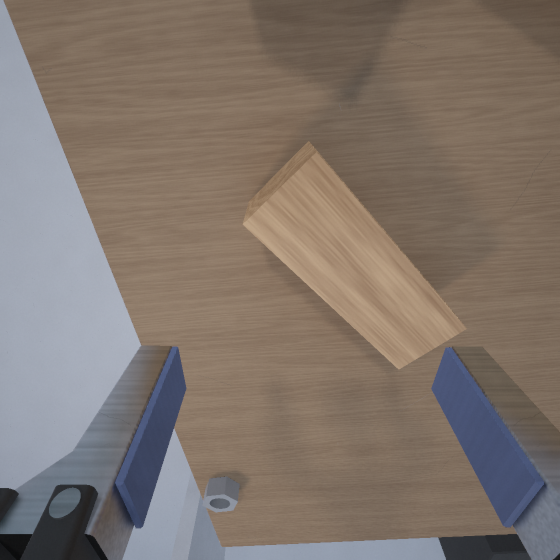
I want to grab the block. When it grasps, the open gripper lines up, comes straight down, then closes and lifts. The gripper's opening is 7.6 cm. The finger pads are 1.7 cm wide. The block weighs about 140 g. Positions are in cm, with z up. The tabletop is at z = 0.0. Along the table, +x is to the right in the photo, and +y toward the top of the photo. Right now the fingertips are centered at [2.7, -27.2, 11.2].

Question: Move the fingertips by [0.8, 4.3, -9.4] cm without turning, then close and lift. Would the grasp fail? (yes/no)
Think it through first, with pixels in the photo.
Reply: Open fingertips: [235, 161] and [391, 162]
Their height above the table: 1.8 cm
Way in: clear.
The fingers overlap it by 2.0 cm from their tips.
They meet a corner or a slope.
That's too steep for friction to hold.
Answer: yes

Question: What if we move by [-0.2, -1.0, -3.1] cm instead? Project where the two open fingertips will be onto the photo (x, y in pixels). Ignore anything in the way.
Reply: [201, 328] and [392, 329]

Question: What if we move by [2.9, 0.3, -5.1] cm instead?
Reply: [280, 276] and [455, 277]
